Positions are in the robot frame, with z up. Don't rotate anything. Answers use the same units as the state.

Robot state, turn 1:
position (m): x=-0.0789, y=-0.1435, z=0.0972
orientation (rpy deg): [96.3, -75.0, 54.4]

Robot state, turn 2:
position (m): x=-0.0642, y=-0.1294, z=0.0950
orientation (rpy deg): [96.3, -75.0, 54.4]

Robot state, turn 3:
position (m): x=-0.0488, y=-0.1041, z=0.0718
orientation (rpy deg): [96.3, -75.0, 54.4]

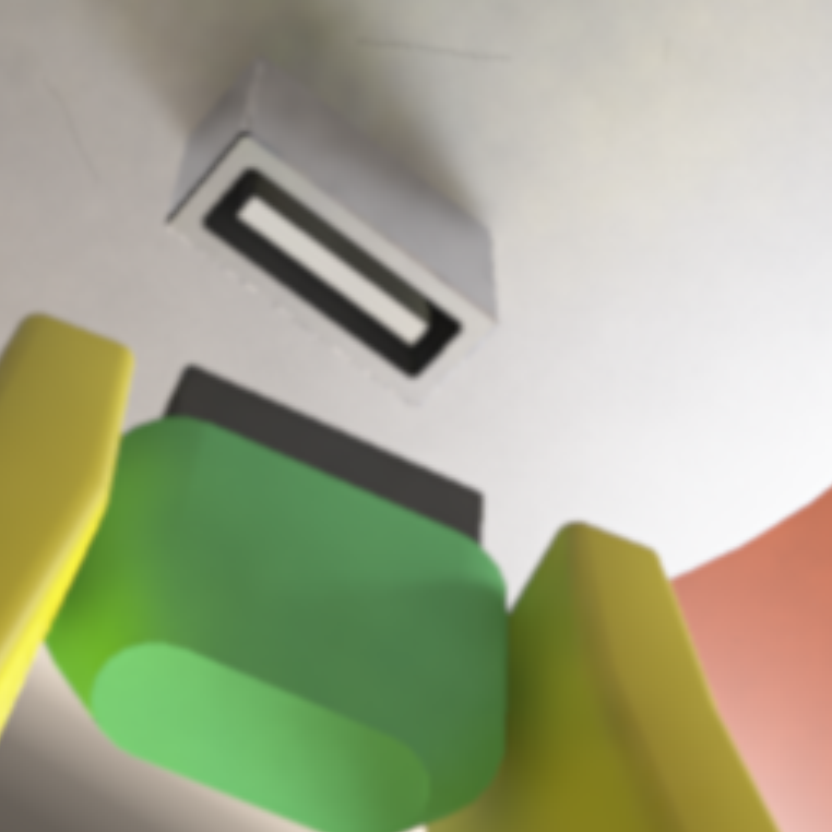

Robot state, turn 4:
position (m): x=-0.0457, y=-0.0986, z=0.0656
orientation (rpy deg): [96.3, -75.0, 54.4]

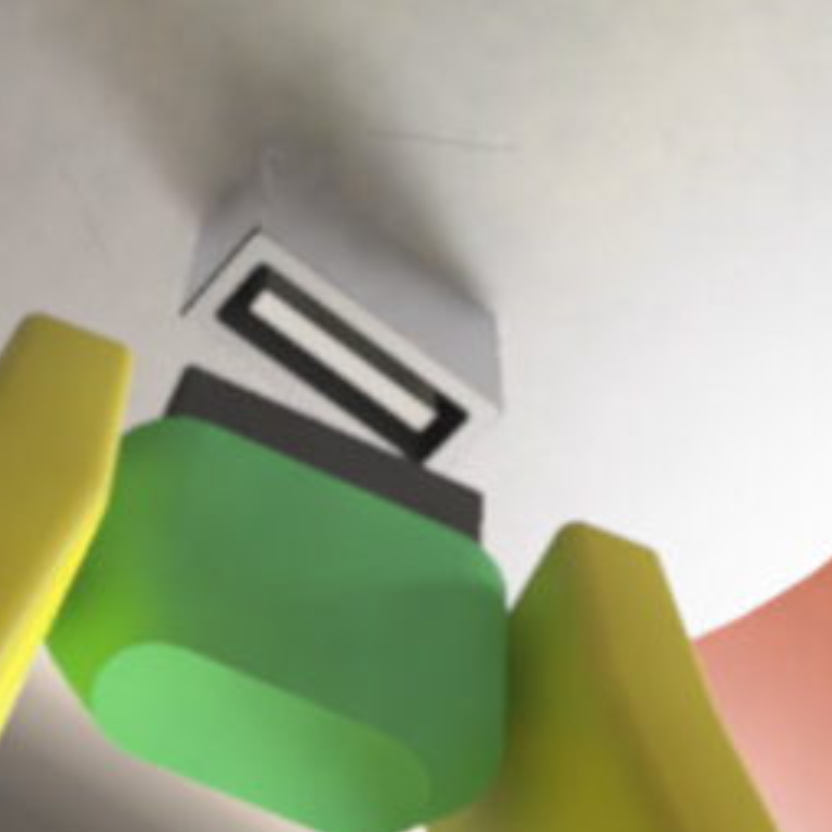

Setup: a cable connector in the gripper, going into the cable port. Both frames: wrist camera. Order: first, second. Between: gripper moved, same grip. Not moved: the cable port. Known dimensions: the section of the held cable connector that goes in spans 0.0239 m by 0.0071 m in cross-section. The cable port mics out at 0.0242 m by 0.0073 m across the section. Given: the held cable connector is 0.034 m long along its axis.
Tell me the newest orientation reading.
[96.3, -75.0, 54.4]

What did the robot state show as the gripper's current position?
x=-0.0457, y=-0.0986, z=0.0656

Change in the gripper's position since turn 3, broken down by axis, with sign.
x=0.0031, y=0.0055, z=-0.0062
